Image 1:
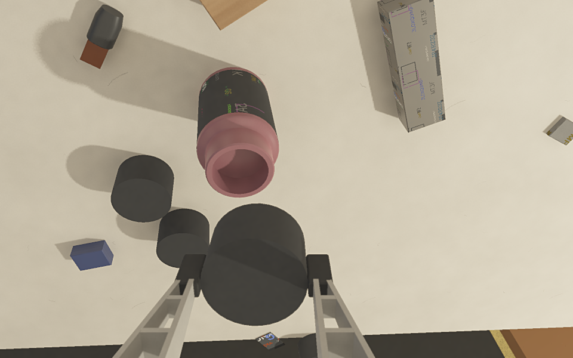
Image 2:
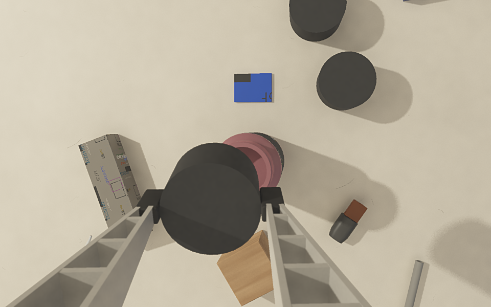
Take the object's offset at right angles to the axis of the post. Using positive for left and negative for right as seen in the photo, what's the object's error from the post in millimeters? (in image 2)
+5 mm
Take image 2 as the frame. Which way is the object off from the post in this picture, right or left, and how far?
Left, 5 mm
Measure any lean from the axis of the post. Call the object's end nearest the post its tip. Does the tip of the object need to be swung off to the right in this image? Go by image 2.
Yes.
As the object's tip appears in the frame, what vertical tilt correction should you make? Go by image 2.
Tip tilted down
